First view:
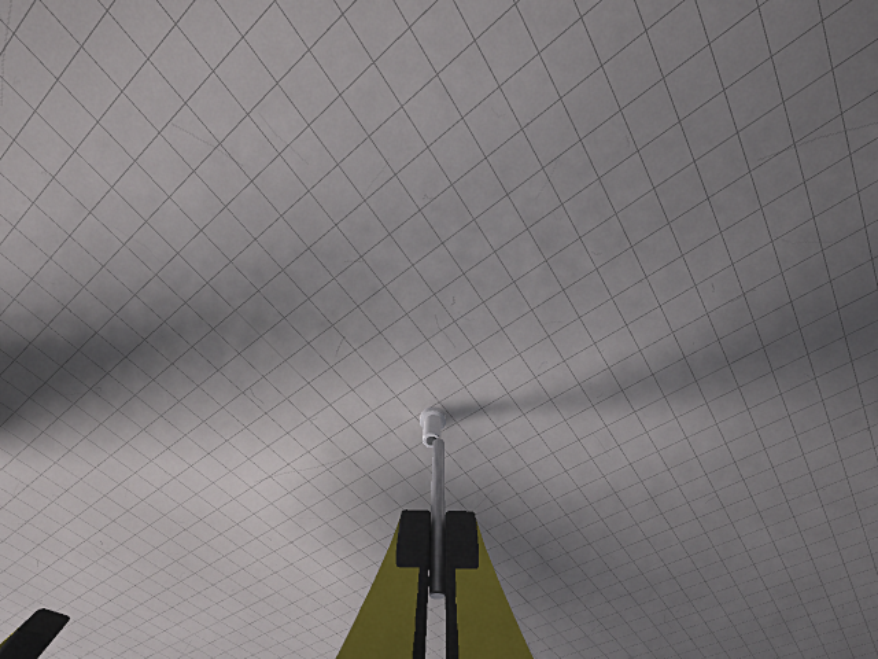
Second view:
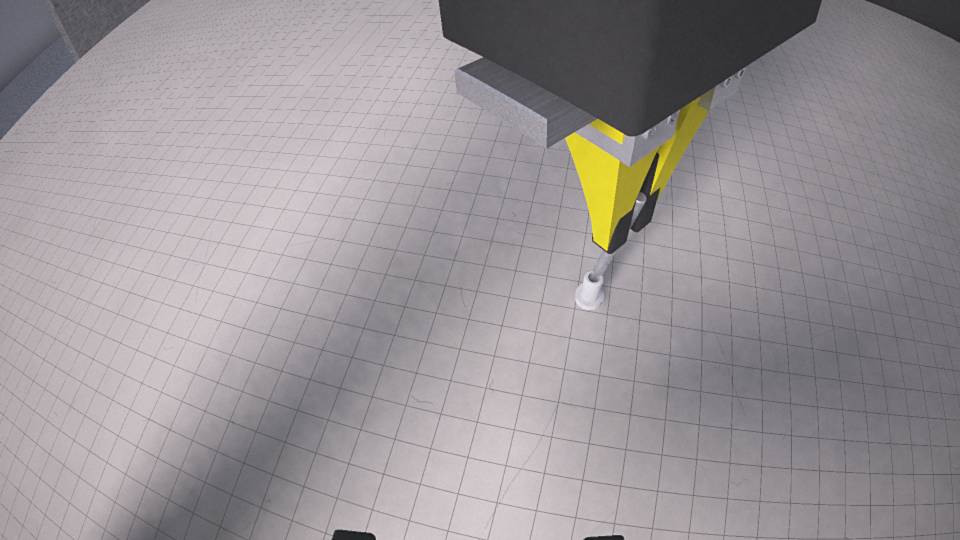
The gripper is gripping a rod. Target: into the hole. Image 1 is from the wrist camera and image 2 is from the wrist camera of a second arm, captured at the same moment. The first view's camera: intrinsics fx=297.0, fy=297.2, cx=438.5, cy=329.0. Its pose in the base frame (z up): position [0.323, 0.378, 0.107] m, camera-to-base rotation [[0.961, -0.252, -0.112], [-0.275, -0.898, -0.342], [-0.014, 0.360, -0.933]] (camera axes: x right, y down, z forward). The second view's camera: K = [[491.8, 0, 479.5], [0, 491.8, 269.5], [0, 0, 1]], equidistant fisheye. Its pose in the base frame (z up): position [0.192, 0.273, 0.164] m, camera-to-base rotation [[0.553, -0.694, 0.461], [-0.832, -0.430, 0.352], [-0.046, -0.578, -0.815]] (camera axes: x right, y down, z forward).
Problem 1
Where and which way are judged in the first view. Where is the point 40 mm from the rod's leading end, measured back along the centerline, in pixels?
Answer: (437, 564)
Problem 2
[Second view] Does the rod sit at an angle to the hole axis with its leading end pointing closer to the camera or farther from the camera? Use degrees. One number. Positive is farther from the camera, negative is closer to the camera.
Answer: 4
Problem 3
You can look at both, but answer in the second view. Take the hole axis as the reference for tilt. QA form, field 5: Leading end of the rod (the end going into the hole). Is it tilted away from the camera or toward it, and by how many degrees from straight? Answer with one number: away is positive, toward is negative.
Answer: 4°
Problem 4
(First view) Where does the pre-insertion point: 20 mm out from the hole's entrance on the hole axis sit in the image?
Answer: (429, 484)
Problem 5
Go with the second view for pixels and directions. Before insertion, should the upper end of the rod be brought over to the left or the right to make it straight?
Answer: left
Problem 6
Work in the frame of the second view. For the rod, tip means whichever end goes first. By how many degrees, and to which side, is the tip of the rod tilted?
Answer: 8° to the left
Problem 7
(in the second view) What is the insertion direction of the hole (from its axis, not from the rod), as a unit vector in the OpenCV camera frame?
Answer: [0.05, 0.58, 0.81]
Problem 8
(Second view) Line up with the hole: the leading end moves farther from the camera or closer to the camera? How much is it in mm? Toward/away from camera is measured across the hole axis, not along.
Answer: closer, 3 mm
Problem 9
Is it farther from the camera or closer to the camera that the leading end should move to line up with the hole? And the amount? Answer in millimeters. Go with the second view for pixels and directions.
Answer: closer, 3 mm
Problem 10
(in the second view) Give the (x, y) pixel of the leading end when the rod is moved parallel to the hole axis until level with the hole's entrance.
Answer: (597, 272)
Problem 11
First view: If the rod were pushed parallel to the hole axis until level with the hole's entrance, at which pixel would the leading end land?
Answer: (438, 440)
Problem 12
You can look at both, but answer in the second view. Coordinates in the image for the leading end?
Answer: (598, 271)
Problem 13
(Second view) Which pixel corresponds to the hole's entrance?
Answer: (594, 277)
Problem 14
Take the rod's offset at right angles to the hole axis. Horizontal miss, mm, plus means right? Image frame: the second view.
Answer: 1 mm
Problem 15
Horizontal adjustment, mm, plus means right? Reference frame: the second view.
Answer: -1 mm
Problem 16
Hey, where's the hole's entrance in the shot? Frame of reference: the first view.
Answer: (431, 441)
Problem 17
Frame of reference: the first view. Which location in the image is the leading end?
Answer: (438, 441)
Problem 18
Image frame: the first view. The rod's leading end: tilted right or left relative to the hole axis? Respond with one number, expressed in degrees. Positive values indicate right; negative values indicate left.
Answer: -1
